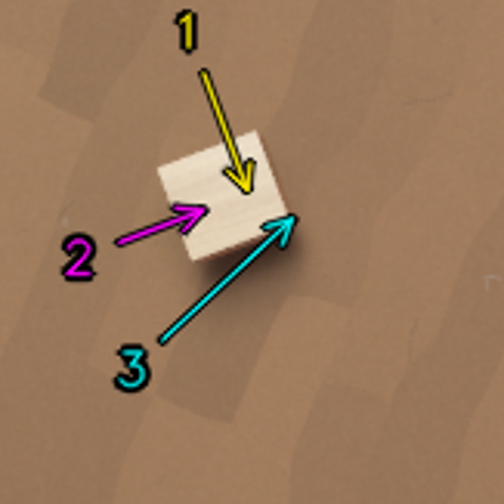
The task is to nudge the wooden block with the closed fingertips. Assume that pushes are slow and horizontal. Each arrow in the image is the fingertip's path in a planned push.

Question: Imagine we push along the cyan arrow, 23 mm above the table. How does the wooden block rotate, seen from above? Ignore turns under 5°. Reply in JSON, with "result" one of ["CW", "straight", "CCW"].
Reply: {"result": "CCW"}
